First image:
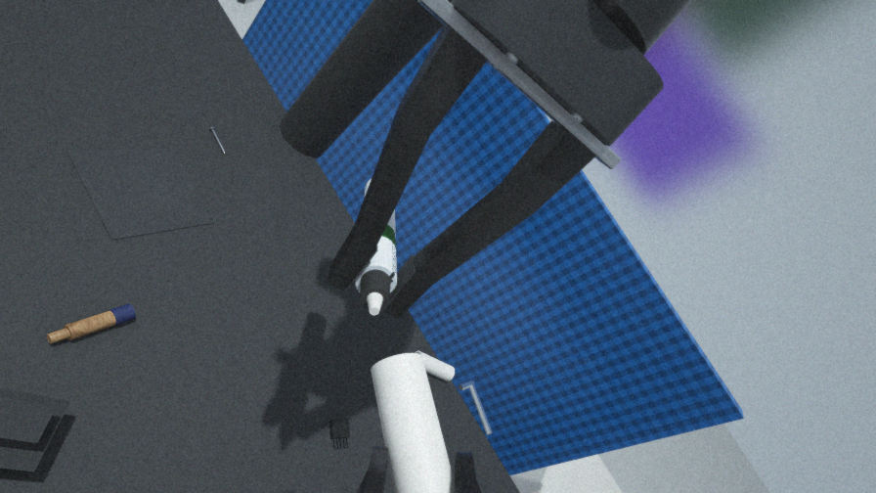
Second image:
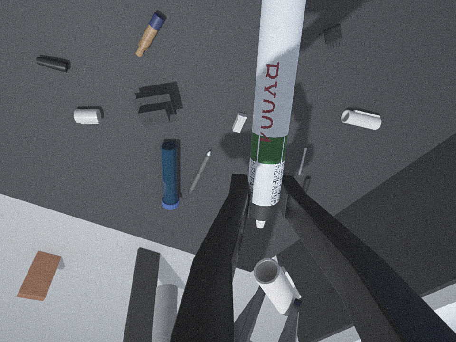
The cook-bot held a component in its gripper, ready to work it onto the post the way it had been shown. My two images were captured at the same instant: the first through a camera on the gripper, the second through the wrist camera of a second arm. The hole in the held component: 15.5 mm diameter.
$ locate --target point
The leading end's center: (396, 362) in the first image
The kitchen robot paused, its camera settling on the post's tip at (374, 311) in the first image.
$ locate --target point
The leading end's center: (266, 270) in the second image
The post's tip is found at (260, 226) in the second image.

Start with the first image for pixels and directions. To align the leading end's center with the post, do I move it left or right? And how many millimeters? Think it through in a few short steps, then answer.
Leading end at (396, 362), post at (374, 311)
Gap along the axis ≈ 31.8 mm
Pushed straight on, it lands at (395, 307)
Its miss has a component of 21.1 px right
Scale that way ≈ 2.36 px/mm
Offset = 21.1 / 2.36 = 8.9 mm
Final answer: Left, 8.9 mm

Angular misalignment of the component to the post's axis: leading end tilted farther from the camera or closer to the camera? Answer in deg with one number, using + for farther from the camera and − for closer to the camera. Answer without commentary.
-27

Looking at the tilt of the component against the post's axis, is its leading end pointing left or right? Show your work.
Leading end at (396, 362)
30 mm back along its center line: (416, 451)
If it were straight, that would be at (398, 436)
The difference has a component of 20.3 px right
At about 3.18 px/mm, that's 20.3 / 3.18 = 6.4 mm
Its rear end leans asin(6.4 / 30) = 12° that way, so its leading end points left
Final answer: Left
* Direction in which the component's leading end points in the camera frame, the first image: [-0.26, -0.83, 0.50]
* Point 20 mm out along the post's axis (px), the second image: (257, 250)
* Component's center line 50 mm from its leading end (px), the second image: (285, 300)
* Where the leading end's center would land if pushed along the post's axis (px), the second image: (271, 232)

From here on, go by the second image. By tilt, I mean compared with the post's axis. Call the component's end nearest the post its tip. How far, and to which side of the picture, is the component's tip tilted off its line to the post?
21° to the left

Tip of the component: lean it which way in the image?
Right
